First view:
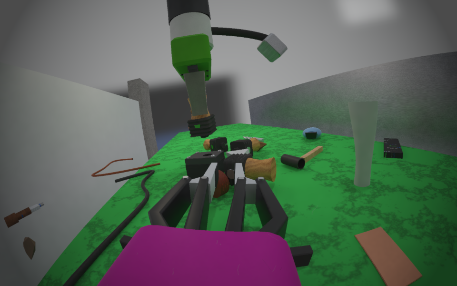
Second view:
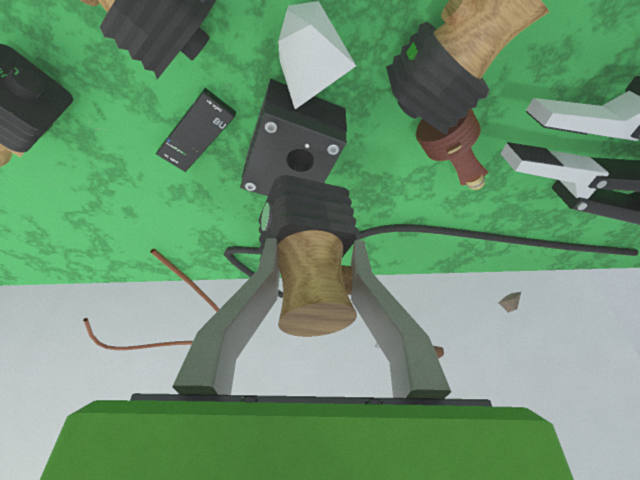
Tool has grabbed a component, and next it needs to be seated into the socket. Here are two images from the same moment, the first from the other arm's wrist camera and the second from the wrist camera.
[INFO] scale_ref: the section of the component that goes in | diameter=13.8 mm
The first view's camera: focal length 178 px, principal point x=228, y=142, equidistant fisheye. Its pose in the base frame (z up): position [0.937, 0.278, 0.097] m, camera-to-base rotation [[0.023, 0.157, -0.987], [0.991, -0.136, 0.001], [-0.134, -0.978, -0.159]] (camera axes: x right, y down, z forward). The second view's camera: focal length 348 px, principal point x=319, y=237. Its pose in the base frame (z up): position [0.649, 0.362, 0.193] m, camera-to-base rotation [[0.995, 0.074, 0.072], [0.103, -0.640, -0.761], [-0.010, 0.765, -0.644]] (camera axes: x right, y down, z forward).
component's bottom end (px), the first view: x=204, y=136
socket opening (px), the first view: x=207, y=154
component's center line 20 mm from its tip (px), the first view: x=202, y=124
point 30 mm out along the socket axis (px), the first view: x=204, y=137
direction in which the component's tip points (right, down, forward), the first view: [0.17, 0.94, 0.30]
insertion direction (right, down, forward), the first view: [0.13, 0.98, 0.16]
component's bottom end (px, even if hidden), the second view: x=301, y=198
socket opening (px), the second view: x=300, y=160
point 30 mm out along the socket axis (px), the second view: x=297, y=198
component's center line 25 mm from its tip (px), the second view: x=306, y=238
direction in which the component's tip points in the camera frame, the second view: [-0.13, -0.79, 0.60]
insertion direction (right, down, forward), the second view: [0.01, -0.76, 0.64]
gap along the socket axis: 31 mm
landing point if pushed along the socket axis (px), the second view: x=304, y=160
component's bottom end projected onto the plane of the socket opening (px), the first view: x=207, y=155

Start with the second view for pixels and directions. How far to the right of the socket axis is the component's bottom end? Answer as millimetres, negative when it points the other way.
+2

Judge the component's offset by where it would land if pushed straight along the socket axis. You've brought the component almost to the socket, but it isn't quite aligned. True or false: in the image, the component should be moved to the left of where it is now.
True

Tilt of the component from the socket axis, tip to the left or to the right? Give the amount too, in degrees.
8° left

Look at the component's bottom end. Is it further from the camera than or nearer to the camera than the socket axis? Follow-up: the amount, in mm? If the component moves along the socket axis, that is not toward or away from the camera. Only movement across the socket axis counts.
1 mm nearer

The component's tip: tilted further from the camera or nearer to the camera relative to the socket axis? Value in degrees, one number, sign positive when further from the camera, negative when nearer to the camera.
-2

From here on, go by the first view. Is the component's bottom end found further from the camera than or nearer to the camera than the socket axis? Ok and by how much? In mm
2 mm nearer
